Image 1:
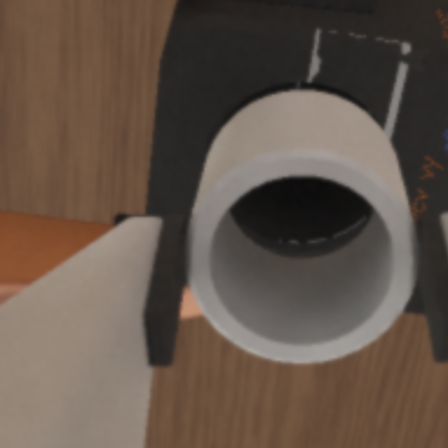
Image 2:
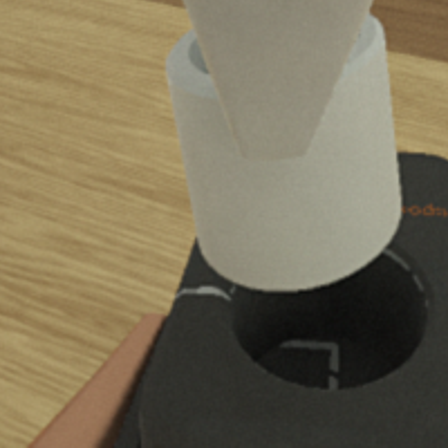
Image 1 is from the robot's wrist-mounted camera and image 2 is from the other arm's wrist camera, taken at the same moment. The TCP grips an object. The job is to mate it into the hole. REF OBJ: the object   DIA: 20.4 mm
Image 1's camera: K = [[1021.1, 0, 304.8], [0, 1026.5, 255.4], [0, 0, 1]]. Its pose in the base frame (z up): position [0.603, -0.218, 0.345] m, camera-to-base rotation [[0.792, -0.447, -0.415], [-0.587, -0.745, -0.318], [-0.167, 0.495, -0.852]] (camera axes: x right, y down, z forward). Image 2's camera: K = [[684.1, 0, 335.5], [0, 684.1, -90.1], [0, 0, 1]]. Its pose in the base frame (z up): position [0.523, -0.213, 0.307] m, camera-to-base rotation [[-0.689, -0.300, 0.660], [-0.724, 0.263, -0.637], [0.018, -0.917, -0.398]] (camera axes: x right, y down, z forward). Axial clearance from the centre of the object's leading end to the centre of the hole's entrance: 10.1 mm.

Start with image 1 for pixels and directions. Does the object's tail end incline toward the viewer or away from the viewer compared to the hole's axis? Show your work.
Leading end at [302, 187]
10 mm back along its center line: [301, 224]
If it were straight, that would be at [302, 238]
The difference has a component of 13.6 px toward the viewer
At about 9.06 px/mm, that's 13.6 / 9.06 = 1.5 mm
Its tail end leans asin(1.5 / 10) = 9° that way, so its leading end points away from the viewer
So: Toward

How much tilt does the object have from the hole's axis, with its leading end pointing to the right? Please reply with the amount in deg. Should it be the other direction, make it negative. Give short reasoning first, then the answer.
Leading end at [302, 187]
10 mm back along its center line: [301, 224]
If it were straight, that would be at [302, 238]
The difference has a component of 0.7 px to the left
At about 10.54 px/mm, that's 0.7 / 10.54 = 0.1 mm
Its tail end leans asin(0.1 / 10) = 1° that way, so its leading end points to the right
So: 1

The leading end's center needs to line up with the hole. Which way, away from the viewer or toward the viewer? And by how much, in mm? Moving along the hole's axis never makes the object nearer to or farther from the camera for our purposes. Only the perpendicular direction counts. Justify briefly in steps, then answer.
Image 1: leading end at [302, 187], hole at [300, 169]
Image 2: leading end at [299, 210], hole at [328, 294]
Let g be the gap along the axis, d the offset away from image 1's camera, and s the offset to the right in image 1
s ≈ 0.1 mm
In image 1 it looks 1.8 mm out along the axis: 0.47 g + 0.88 d = 1.8
In image 2 it looks 7.2 mm out along the axis: 0.74 g + 0.11 d + 0.66 s = 7.2
Solving: g = 10.1 mm, d = -3.4 mm
So: Away, 3.4 mm
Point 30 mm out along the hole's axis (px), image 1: [302, 328]
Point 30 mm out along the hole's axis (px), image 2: [340, 25]
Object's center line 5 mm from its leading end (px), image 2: [293, 167]
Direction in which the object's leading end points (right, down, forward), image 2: [0.11, 0.96, 0.25]
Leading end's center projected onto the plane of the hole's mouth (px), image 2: [297, 295]
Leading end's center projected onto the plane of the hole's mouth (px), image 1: [301, 143]

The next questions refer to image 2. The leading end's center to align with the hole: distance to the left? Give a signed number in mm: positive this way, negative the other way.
-3.3

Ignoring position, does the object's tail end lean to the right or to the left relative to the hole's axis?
Left
